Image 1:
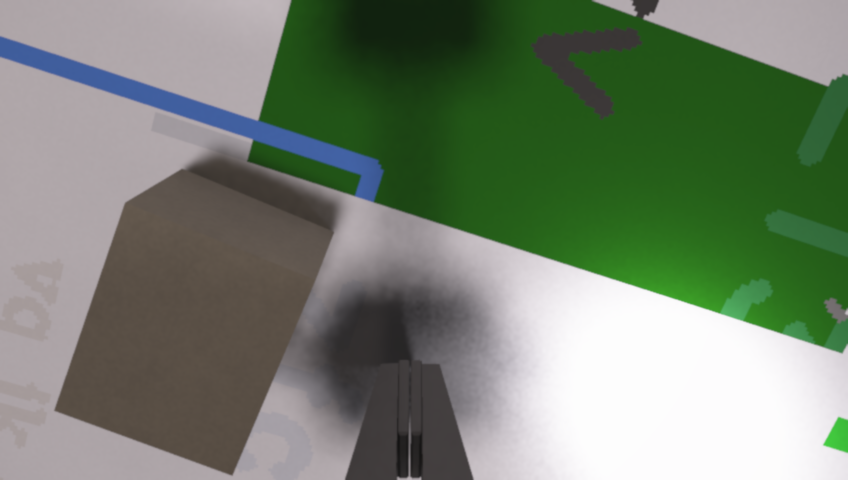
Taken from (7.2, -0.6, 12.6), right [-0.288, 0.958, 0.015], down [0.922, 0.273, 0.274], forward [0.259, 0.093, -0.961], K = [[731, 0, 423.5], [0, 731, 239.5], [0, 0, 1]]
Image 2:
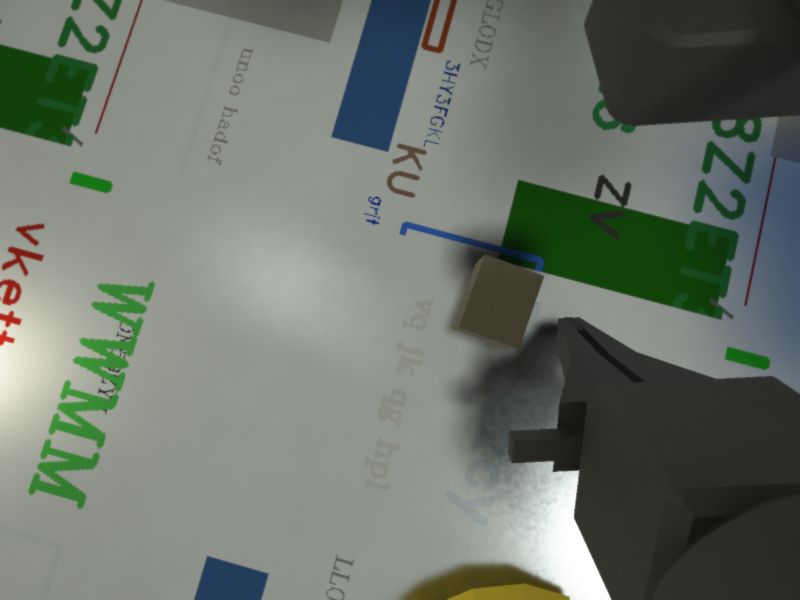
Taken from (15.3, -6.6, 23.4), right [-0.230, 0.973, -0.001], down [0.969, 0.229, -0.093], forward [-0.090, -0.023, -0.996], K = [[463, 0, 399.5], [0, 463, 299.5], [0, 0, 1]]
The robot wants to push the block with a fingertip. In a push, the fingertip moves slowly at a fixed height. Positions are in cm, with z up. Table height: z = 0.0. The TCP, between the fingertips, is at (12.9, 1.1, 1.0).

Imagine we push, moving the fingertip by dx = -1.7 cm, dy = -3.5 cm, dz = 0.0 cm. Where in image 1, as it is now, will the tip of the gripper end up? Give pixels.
(236, 237)

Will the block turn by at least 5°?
Yes

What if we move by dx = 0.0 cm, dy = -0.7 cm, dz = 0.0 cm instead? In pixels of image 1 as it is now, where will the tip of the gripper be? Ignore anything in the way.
(370, 373)
